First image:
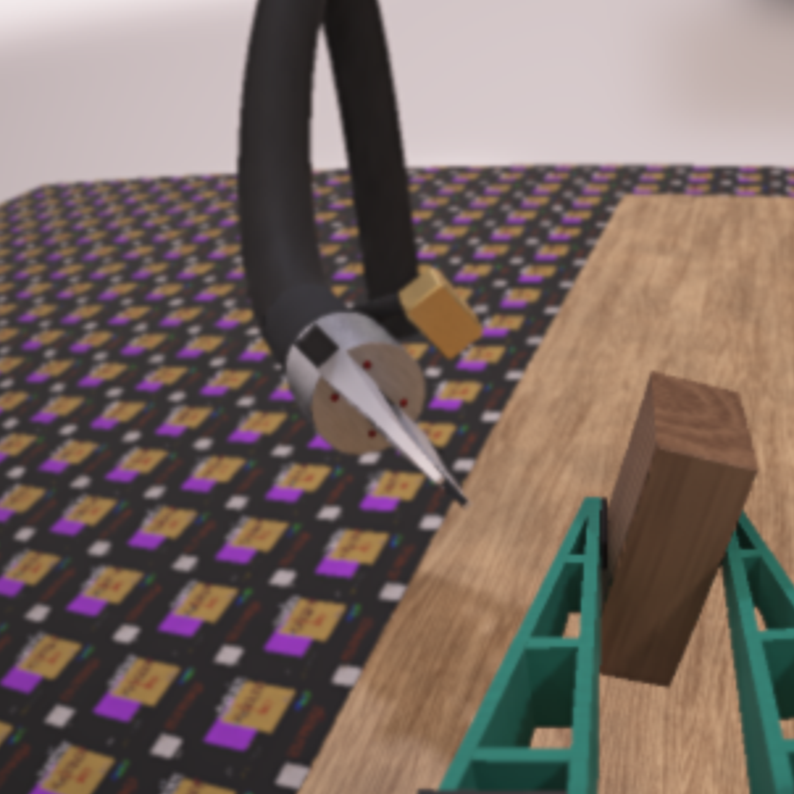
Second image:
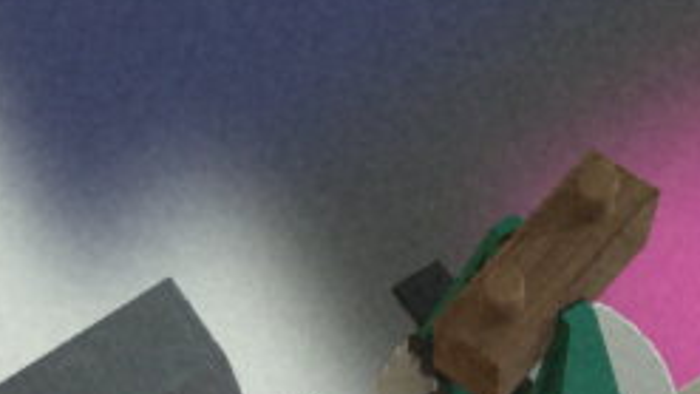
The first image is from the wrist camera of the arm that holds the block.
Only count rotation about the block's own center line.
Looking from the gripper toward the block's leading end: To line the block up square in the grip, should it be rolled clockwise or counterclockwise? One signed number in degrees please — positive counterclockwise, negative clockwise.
17
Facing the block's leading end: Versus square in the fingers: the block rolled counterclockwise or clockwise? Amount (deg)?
17° counterclockwise
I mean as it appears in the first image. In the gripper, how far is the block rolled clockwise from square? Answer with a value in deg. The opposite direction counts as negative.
17
